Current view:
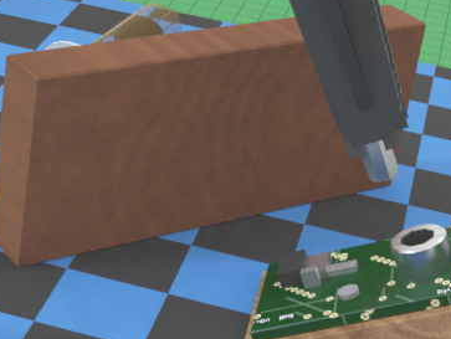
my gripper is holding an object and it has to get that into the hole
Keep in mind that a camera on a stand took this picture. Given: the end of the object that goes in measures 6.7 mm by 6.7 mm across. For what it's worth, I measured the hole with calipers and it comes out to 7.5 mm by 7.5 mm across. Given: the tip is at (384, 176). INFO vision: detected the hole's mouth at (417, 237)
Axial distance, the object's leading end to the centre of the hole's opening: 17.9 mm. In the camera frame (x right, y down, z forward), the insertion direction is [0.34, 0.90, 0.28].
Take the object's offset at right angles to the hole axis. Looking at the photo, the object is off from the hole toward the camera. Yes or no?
Yes
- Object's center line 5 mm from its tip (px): (378, 157)
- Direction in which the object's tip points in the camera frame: [0.33, 0.91, 0.24]
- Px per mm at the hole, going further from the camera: 1.9
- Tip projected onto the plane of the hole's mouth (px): (406, 244)
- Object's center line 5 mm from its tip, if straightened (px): (378, 157)
